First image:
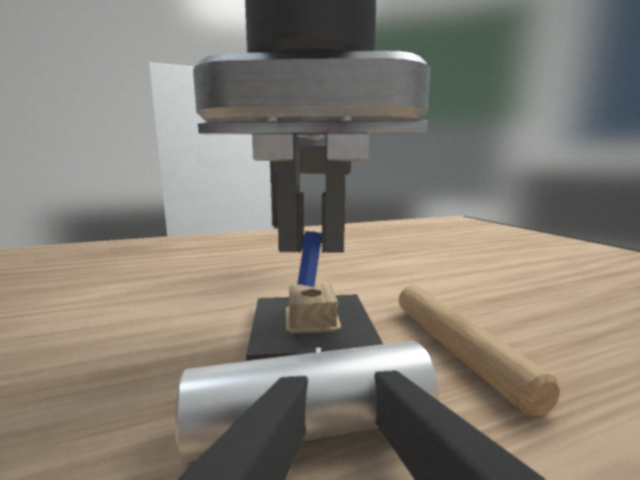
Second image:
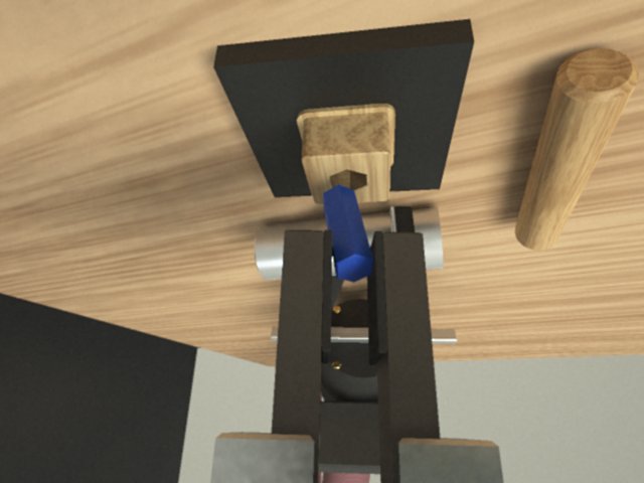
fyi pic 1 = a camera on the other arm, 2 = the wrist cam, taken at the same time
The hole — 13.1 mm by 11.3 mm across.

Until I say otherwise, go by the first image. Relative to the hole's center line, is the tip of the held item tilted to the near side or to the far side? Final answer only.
Near side
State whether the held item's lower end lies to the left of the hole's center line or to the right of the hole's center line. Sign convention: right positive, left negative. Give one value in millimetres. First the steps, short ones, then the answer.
Tip at (305,286), hole at (311,292)
Gap along the axis ≈ 4.8 mm
Pushed straight in, it lands at (306,294)
Its miss has a component of 5.7 px left
Scale that way ≈ 1.78 px/mm
Offset = 5.7 / 1.78 = 3.2 mm
So: -3.2
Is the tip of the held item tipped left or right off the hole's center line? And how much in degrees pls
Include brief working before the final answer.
Tip at (305,286)
30 mm back along its center line: (313,233)
If it were straight, that would be at (305,233)
The difference has a component of 8.7 px right
At about 1.82 px/mm, that's 8.7 / 1.82 = 4.8 mm
Its tail end leans asin(4.8 / 30) = 9° that way, so its tip points left
So: Left, 9°
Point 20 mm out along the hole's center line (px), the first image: (311,258)
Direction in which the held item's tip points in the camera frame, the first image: [-0.15, 0.98, -0.14]
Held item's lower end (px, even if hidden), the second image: (338,198)
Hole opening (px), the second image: (348,181)
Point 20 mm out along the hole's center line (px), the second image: (348,239)
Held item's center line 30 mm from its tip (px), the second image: (354,268)
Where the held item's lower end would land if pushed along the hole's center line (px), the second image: (338,185)
